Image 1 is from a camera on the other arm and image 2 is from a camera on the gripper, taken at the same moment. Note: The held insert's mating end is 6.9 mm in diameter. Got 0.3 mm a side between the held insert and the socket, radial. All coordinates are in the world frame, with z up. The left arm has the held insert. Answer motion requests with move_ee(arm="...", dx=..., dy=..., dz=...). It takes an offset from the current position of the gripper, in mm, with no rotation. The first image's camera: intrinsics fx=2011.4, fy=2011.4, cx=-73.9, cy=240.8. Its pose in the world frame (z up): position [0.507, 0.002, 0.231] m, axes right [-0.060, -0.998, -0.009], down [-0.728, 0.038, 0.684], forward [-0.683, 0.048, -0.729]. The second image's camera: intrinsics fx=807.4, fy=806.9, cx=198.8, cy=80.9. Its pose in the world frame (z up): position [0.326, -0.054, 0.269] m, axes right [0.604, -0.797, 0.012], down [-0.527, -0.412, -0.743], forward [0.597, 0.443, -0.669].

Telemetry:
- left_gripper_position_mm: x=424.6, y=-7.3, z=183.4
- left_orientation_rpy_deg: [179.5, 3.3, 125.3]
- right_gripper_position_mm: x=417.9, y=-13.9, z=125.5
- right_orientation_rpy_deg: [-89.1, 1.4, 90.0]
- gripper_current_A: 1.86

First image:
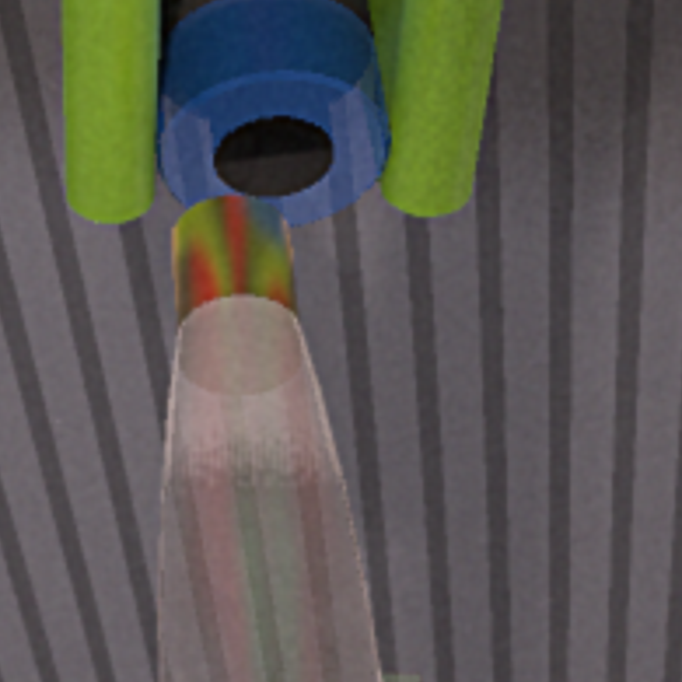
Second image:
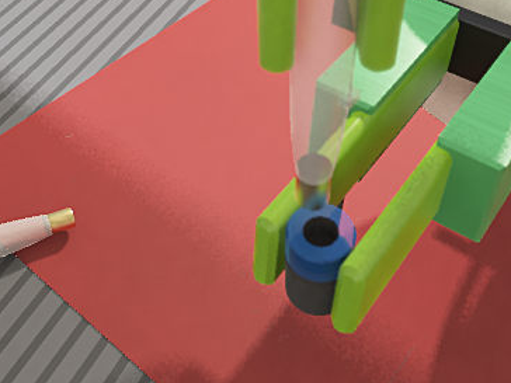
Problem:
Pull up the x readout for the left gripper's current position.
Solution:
424.6
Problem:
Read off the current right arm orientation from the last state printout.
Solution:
[-89.1, 1.4, 90.0]
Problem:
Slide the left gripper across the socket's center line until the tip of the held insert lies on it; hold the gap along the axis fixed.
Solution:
move_ee(arm="left", dx=-1.5, dy=-3.3, dz=-0.1)
